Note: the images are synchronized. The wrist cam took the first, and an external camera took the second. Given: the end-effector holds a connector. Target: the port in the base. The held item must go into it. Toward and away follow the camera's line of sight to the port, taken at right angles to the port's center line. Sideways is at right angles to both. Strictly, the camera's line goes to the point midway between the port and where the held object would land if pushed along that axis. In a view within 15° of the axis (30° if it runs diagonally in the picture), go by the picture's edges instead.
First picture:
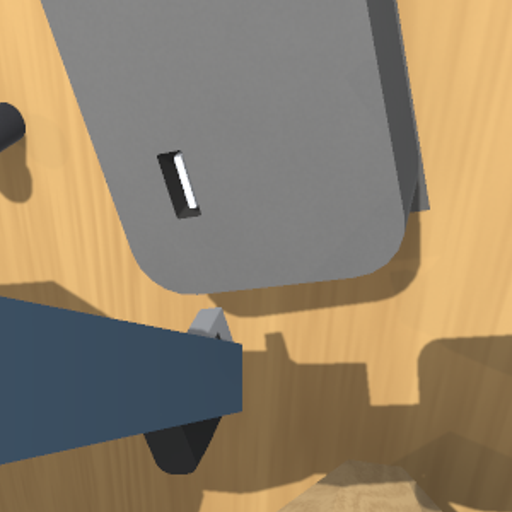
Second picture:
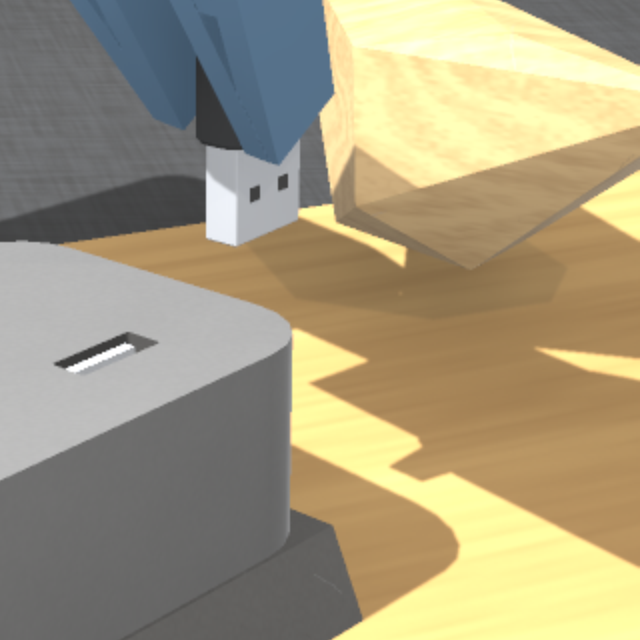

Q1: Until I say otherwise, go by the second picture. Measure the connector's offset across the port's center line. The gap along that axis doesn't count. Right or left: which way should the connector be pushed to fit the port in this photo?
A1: It should be pushed to the left.
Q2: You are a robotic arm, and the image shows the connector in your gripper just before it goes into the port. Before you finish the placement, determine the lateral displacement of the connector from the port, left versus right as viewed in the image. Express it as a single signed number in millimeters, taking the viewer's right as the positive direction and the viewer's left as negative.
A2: +16.4 mm
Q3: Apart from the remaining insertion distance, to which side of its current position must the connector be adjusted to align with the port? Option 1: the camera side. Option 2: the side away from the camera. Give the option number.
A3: 1
